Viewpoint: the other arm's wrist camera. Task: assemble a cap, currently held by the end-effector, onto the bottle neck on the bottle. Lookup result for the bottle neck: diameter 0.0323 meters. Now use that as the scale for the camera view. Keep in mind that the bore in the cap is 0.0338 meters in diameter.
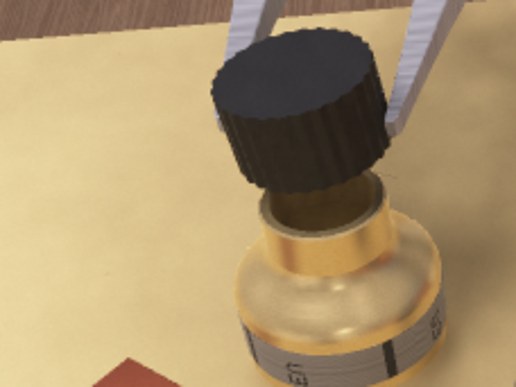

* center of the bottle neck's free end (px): [322, 197]
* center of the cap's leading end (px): [316, 144]
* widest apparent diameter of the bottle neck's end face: 125 px
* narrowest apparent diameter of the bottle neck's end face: 75 px
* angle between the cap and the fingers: 84.6°
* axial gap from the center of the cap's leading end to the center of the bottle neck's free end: 11.1 mm
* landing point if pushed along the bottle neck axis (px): [323, 179]
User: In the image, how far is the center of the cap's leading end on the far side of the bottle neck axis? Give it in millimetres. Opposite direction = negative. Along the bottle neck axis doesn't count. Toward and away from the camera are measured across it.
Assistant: 7.4
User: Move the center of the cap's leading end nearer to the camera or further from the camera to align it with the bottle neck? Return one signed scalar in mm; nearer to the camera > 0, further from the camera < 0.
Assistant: 7.4
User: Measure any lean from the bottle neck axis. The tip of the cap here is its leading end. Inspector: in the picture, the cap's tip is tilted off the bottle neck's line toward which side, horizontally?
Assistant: Right
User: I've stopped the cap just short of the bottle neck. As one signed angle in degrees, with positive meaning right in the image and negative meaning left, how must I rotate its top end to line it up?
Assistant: 5.6°
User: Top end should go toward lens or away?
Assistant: toward
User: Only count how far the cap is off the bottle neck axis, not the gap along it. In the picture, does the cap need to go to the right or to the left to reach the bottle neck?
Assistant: It needs to go to the left.
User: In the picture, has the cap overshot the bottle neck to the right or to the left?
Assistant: It has overshot to the right.
